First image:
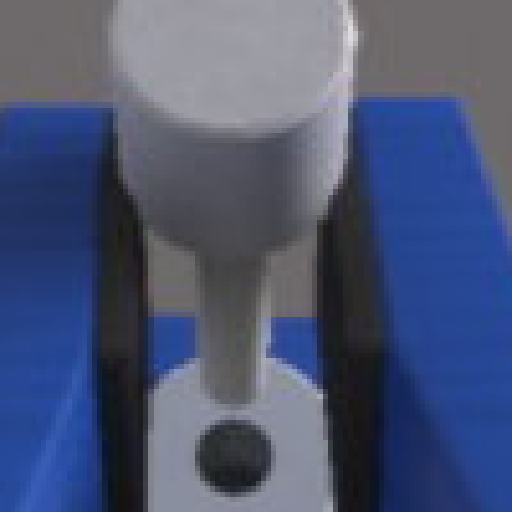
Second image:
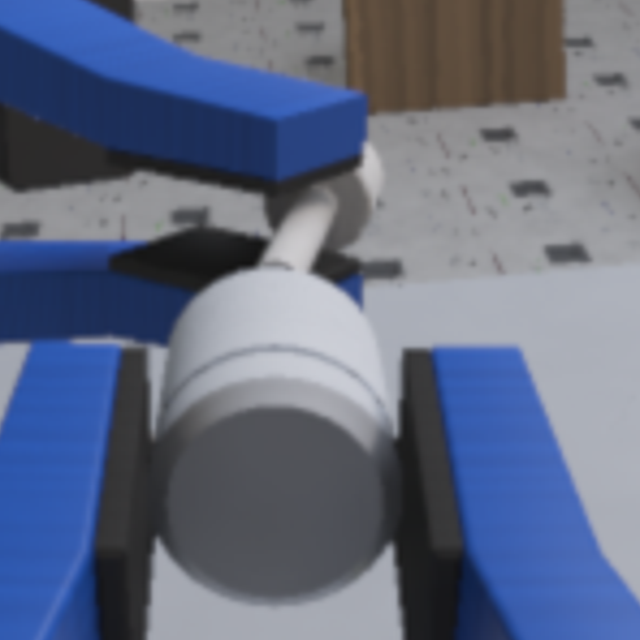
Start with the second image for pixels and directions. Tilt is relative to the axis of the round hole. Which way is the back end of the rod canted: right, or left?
It's canted right.
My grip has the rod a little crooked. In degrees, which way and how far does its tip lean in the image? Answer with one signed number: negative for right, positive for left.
9.4°
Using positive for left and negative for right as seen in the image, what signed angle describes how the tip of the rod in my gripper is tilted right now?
9.4°
